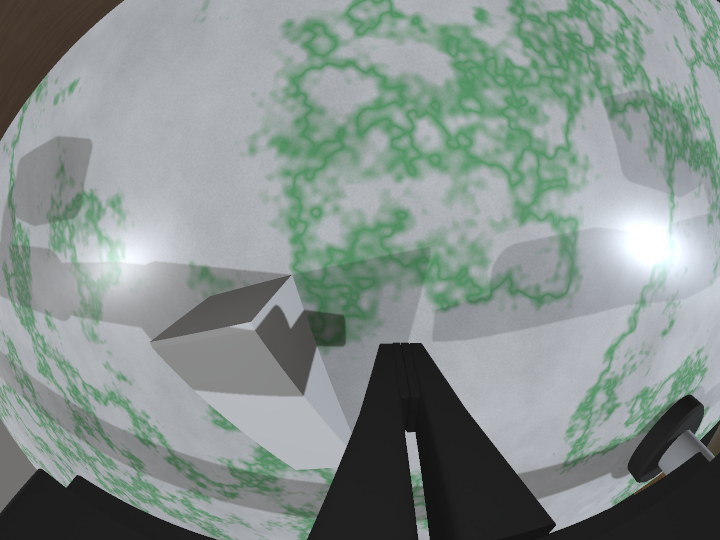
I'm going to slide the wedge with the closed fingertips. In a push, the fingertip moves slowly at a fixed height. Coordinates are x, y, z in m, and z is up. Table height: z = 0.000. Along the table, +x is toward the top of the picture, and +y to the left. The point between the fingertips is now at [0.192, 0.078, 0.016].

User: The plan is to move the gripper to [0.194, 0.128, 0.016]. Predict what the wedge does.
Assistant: It slides, and turns counterclockwise by about 25° (seen from above).

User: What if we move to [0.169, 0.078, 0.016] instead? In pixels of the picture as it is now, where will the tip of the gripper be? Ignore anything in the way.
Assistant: [395, 411]
